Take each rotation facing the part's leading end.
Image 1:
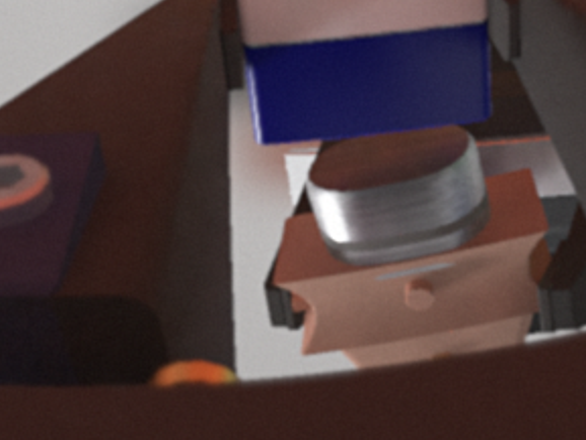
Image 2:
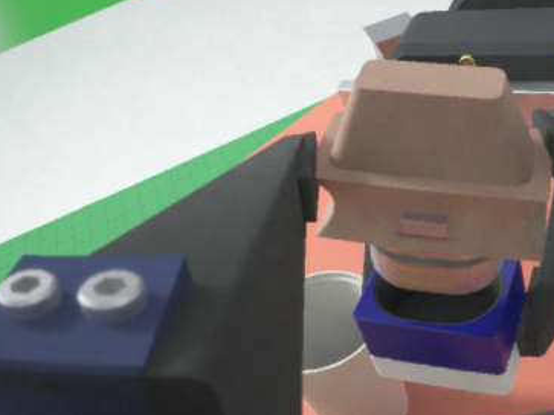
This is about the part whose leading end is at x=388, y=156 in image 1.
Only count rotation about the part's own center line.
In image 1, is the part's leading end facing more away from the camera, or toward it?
toward
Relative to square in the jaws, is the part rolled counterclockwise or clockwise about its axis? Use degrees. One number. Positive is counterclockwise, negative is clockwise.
18
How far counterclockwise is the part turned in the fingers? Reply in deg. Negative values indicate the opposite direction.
18
